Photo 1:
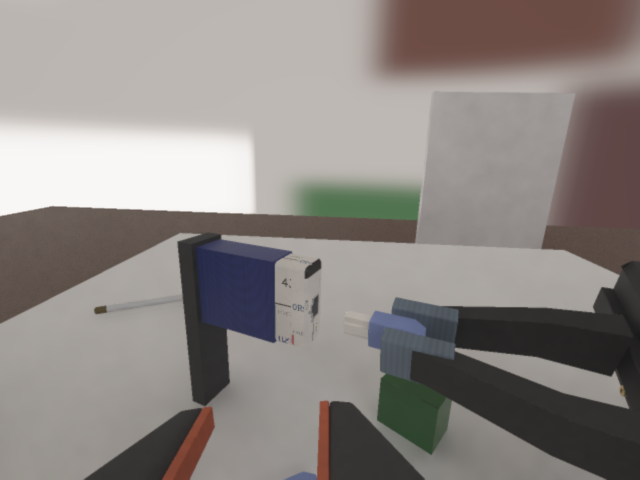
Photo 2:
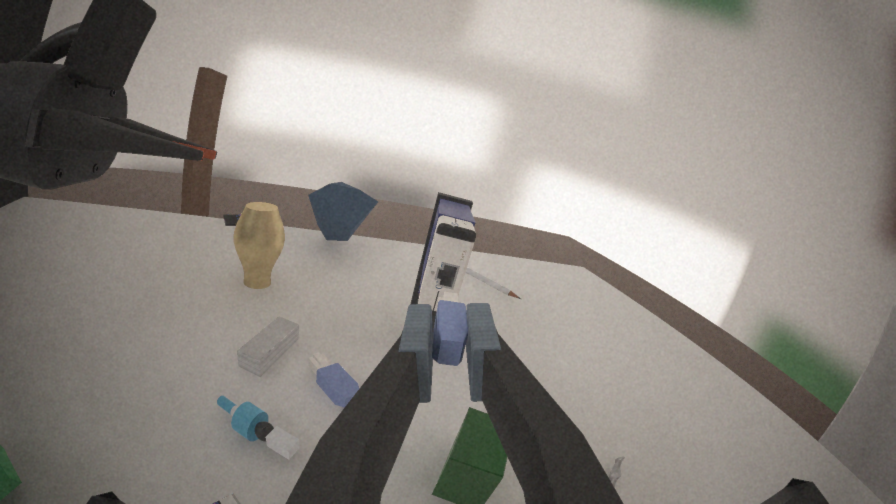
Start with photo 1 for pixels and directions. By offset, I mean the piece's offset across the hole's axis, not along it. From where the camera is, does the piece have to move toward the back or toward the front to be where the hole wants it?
front
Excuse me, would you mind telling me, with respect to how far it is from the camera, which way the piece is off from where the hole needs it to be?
Too far from the camera
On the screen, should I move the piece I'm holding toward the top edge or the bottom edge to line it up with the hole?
top
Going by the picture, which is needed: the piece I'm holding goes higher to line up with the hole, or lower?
higher
